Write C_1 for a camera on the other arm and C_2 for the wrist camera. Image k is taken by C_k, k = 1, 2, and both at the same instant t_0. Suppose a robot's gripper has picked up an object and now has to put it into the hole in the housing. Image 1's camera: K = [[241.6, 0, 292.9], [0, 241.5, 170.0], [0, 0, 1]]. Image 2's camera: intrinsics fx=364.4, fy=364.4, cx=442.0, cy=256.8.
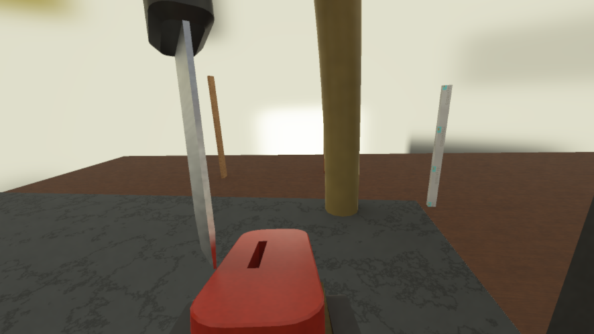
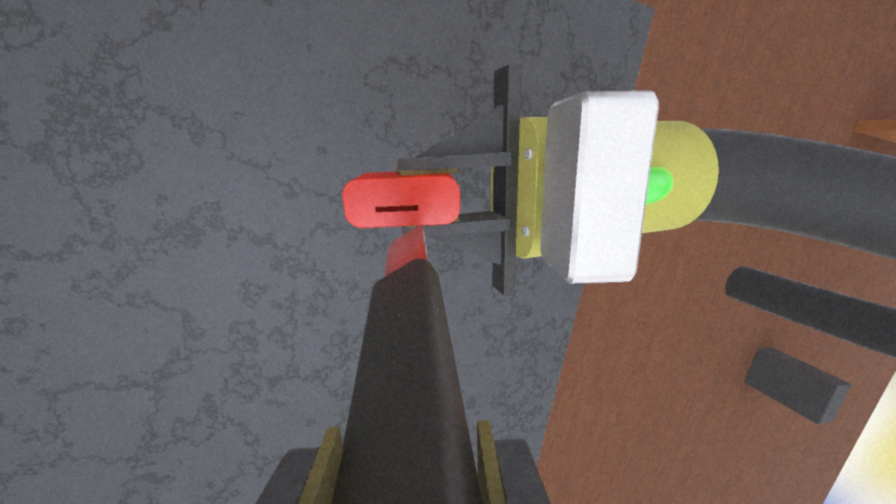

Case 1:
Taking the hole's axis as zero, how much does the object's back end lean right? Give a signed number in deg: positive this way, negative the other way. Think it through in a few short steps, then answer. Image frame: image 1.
Tip at (208, 258)
50 mm back along its center line: (179, 26)
If it were straight, that would be at (200, 31)
The difference has a component of 20.5 px left
At about 5.03 px/mm, that's 20.5 / 5.03 = 4.1 mm
Its back end leans asin(4.1 / 50) = 5° that way, so its tip points right
Final answer: -5
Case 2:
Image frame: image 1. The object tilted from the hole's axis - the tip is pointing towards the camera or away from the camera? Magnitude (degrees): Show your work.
If it were straight, the object would be seen about 71° from end-on
It's seen about 70° from end-on
Its back end leans 71 - 70 = 1° towards the camera, so its tip points away from the camera
Final answer: away, 1 degree
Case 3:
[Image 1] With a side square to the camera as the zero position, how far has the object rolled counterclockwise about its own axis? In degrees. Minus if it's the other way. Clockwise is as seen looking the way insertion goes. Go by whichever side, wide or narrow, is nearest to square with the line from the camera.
9
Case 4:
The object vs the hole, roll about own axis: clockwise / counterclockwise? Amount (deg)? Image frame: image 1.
counterclockwise, 30 degrees
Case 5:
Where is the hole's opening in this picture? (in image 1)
(258, 252)
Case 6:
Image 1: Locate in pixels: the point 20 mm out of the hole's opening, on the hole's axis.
(256, 167)
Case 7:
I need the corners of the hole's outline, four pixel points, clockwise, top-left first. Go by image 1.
(258, 241), (267, 240), (259, 268), (246, 268)
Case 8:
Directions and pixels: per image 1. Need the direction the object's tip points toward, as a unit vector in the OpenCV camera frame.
[0.10, 0.99, 0.06]
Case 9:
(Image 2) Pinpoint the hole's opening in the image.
(396, 208)
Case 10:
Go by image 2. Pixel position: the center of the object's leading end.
(405, 234)
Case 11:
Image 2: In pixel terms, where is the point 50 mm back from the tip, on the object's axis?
(405, 286)
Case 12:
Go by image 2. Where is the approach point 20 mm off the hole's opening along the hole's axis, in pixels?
(392, 218)
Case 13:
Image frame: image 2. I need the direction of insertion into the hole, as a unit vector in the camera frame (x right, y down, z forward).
[-0.04, -0.31, 0.95]
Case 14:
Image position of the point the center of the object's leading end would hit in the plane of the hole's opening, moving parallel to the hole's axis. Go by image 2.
(405, 233)
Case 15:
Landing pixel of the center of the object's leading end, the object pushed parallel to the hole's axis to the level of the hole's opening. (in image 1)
(208, 259)
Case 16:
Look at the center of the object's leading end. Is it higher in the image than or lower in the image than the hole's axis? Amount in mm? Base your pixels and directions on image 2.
lower, 10.7 mm
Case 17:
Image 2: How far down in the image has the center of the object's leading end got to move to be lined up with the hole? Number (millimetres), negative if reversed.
-10.7
